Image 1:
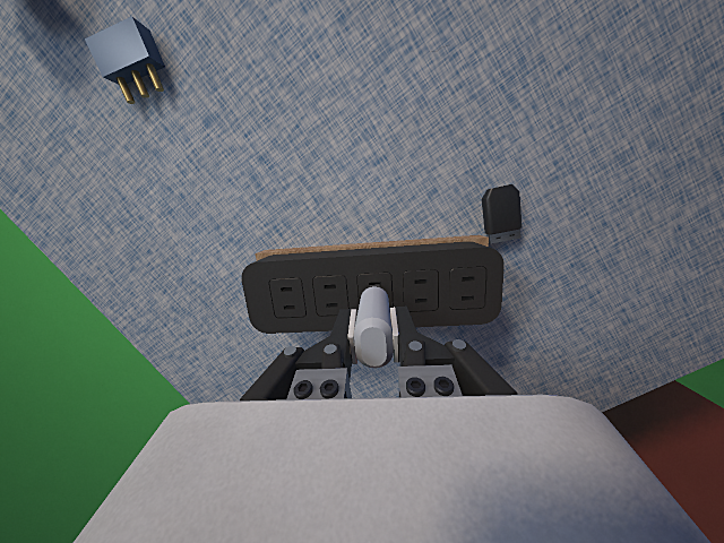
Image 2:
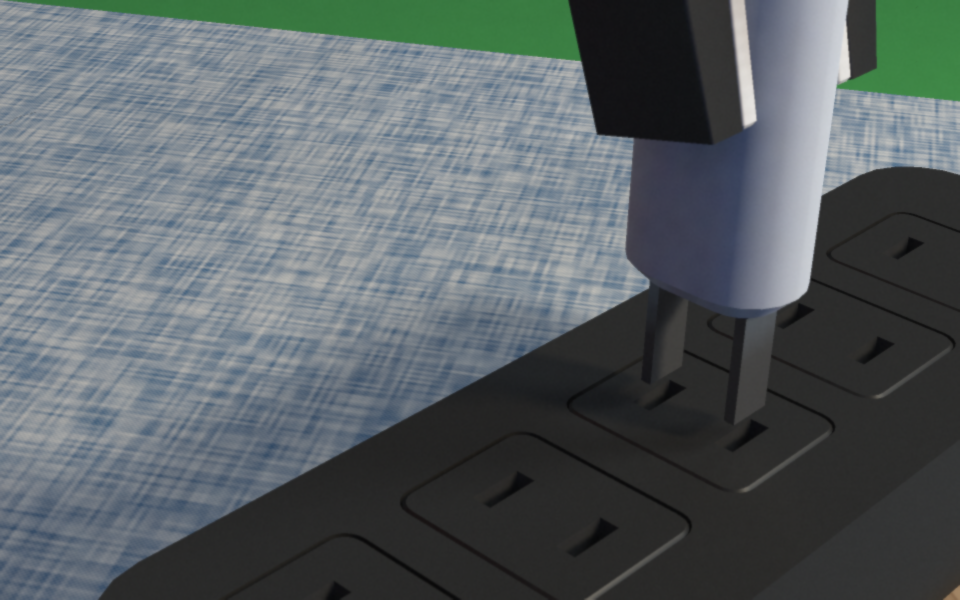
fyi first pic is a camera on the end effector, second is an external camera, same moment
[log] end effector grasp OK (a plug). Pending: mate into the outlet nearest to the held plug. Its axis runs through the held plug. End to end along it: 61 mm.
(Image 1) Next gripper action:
It's lined up and straight, so push it straight in.
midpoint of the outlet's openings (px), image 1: (375,293)
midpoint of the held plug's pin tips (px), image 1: (375,295)
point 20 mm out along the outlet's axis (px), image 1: (375,305)
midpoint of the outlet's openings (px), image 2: (700,414)
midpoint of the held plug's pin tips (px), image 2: (701,395)
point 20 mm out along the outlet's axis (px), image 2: (715,272)
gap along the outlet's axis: 2.9 mm
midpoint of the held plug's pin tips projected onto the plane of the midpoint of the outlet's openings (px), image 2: (699,414)
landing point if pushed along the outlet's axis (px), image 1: (375,293)
